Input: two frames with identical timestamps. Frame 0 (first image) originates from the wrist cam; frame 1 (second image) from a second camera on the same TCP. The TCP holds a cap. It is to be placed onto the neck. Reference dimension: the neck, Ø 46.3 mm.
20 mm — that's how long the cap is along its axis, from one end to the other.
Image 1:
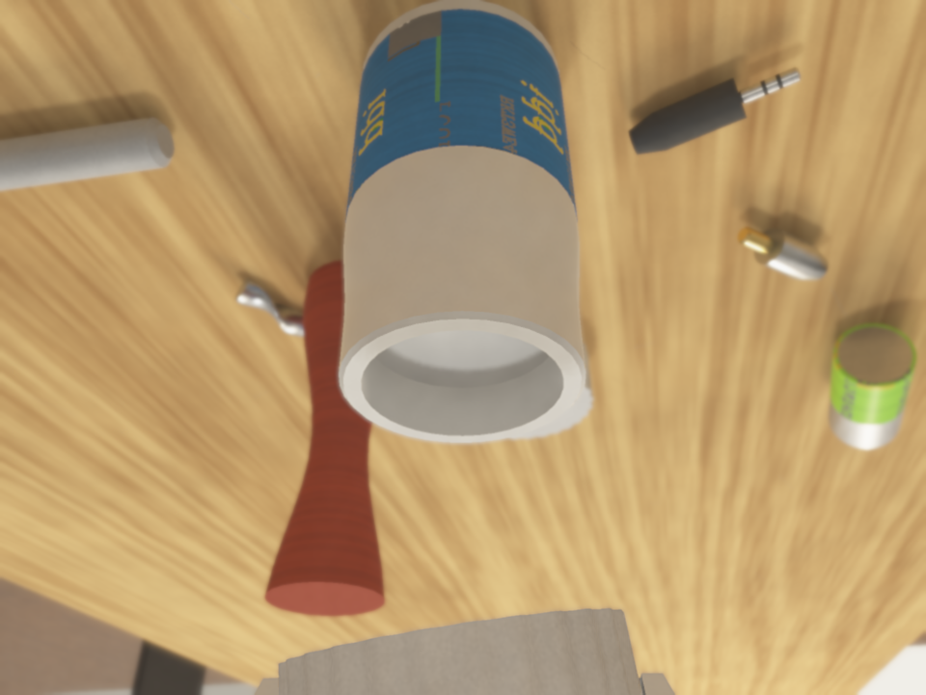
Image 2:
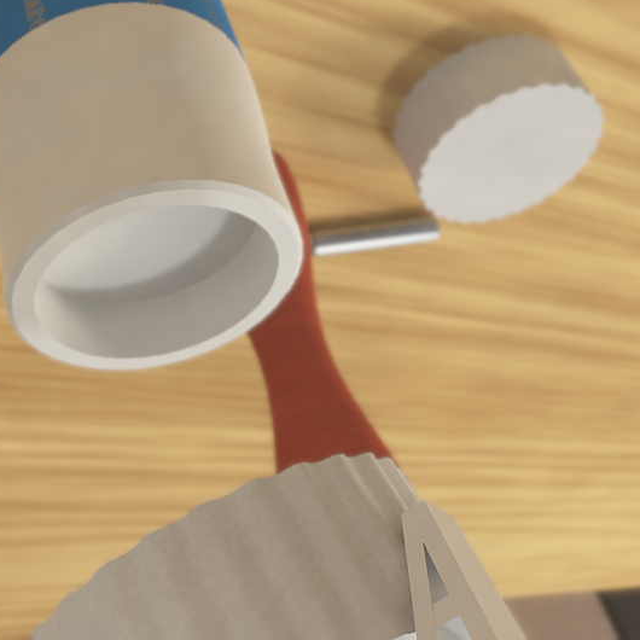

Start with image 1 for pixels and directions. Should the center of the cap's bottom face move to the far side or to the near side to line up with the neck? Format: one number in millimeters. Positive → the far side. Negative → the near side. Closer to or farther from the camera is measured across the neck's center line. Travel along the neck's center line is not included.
0.6
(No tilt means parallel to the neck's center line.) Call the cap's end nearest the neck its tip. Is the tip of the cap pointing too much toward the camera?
Yes
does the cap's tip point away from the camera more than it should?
no
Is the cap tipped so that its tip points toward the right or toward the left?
Its tip points toward the left.
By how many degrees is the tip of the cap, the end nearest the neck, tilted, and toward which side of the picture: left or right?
8° to the left
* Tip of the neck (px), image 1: [462, 389]
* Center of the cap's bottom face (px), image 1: [453, 640]
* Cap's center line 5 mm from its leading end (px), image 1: [458, 675]
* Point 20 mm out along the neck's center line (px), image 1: [463, 488]
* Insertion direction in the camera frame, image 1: [-0.01, -0.83, 0.56]
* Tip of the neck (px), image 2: [160, 288]
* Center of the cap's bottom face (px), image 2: [221, 582]
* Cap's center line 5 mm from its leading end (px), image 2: [239, 620]
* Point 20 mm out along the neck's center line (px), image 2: [188, 400]
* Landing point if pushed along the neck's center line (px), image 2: [151, 293]
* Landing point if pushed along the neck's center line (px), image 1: [453, 387]
